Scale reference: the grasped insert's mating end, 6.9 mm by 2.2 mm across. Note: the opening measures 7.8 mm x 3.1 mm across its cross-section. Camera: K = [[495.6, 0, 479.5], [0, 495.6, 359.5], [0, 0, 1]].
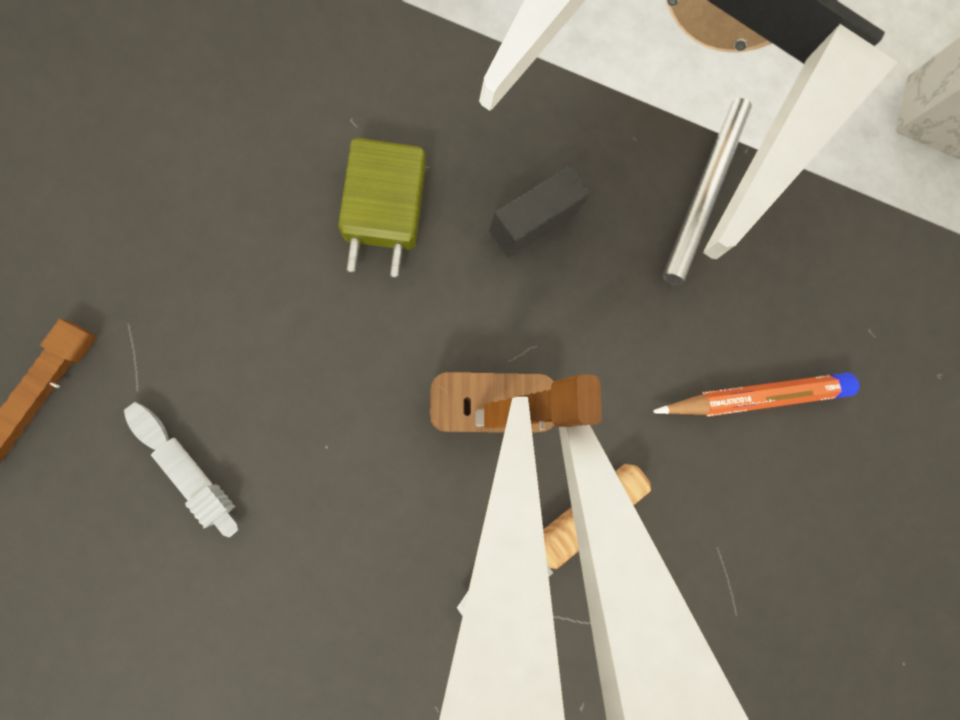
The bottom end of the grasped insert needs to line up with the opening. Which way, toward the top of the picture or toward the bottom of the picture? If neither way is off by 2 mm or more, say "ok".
Up
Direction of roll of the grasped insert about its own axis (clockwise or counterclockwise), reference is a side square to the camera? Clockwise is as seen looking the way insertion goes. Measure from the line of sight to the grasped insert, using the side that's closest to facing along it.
Clockwise
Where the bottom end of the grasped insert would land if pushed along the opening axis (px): (477,418)
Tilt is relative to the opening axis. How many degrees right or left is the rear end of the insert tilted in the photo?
20° right.
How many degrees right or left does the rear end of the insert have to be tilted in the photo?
20° left.
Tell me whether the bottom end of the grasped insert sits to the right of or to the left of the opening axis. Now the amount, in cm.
Right, 0.4 cm
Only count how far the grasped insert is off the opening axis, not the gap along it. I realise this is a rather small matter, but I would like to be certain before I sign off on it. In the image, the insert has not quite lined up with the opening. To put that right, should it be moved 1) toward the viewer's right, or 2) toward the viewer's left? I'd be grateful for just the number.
2
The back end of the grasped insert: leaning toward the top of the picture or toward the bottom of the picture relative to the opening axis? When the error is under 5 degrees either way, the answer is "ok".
ok
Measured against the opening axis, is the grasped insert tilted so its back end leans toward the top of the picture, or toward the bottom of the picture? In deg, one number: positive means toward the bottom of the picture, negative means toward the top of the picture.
-2
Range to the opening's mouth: 20.4 cm
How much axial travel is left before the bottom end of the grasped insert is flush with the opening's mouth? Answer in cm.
Unclear when looking along the axis: probably 0 to 0.5 cm. A look from the side would settle it.
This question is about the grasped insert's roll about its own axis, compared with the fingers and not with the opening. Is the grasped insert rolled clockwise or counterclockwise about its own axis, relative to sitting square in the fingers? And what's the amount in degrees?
Counterclockwise, 1 degree
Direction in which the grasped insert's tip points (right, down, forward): [-0.44, 0.18, 0.88]
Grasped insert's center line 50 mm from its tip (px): (545,406)
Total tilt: 20 degrees
